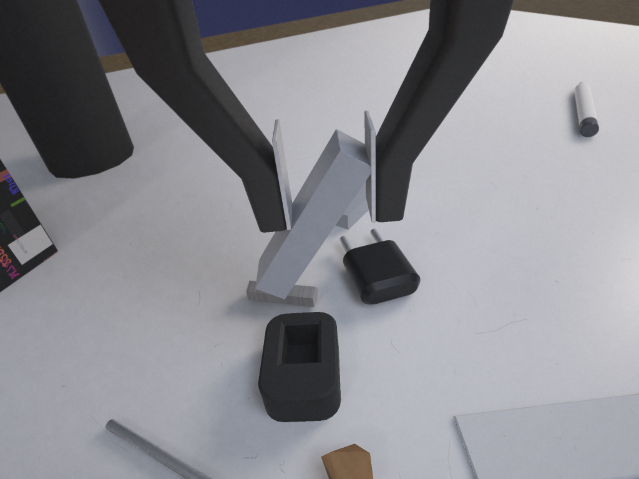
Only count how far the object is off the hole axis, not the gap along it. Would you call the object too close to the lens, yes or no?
Yes

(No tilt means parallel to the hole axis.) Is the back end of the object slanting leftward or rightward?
It slants rightward.

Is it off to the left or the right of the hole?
left

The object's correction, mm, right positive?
6.1 mm

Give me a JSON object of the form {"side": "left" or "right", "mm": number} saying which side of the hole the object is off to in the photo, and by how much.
{"side": "left", "mm": 6.1}
